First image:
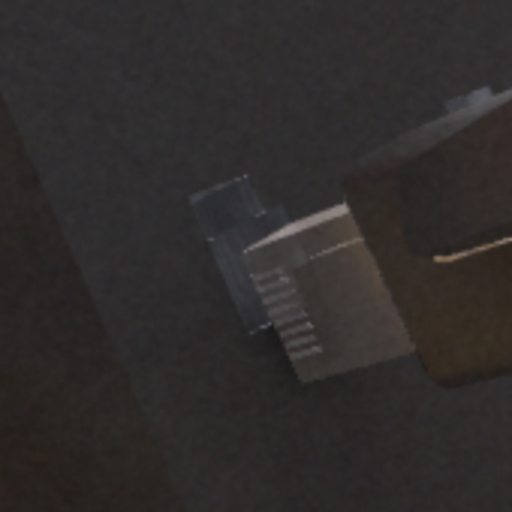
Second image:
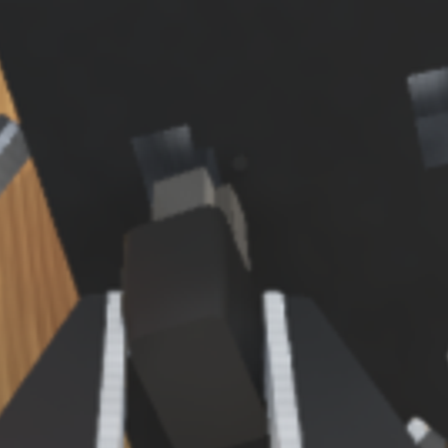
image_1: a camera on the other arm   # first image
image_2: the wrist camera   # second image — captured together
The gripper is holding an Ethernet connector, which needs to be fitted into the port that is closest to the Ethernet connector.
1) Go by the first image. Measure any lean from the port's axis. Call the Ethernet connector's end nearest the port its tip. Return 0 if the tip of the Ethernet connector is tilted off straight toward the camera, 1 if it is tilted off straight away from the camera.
0
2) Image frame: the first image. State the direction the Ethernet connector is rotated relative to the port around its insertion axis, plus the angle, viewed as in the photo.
counterclockwise, 6°
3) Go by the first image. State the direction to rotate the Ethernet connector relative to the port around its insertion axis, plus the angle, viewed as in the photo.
clockwise, 6°
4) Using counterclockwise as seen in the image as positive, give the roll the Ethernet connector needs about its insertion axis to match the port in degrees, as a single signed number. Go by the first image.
-6
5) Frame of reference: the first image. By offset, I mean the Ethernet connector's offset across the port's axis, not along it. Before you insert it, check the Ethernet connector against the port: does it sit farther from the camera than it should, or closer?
Farther
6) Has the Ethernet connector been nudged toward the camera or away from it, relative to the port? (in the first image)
Away from it
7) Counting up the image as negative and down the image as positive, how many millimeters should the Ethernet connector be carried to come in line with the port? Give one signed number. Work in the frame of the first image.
-5.3 mm
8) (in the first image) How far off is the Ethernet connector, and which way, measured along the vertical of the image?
5.3 mm toward the bottom
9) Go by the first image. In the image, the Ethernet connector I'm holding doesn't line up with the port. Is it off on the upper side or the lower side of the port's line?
lower
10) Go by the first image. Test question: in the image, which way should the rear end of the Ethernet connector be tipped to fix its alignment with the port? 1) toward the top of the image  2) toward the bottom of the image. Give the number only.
1
